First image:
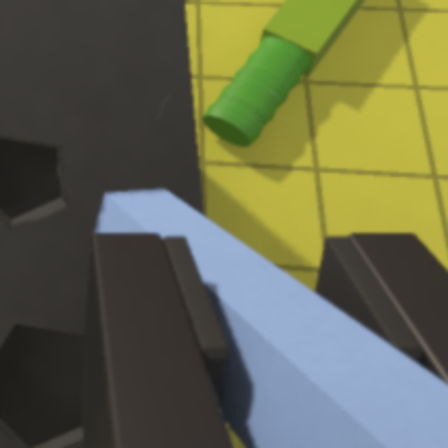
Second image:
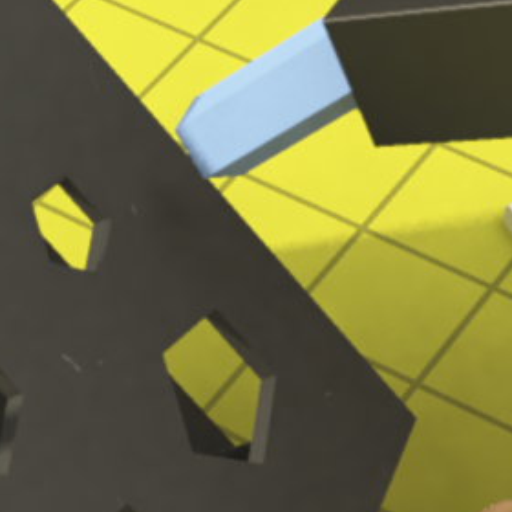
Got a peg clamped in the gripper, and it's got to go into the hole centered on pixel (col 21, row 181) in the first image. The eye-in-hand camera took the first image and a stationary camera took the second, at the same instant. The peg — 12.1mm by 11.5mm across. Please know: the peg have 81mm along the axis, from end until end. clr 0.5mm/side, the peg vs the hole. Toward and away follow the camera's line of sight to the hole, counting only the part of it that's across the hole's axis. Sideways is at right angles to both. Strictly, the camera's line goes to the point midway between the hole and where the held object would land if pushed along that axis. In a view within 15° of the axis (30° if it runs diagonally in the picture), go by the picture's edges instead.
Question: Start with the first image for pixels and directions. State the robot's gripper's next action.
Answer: Tilt the peg's rear end 5.8 degrees to the left and 4.5 degrees away from the viewer, pivoting on its tip. Roll it 13.7 degrees clockwise, as seen from its rear end. Shift the peg 11.7 mm to the left and 6.2 mm toward the viewer. Then slide it straight in.
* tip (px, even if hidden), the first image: [135, 230]
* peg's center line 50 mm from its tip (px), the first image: [313, 398]
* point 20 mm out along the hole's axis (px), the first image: [33, 231]
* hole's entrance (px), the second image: [73, 225]
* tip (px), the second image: [207, 143]
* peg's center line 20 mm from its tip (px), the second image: [312, 79]
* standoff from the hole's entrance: 16.1 mm
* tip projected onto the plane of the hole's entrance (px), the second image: [123, 177]
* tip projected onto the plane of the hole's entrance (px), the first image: [113, 190]
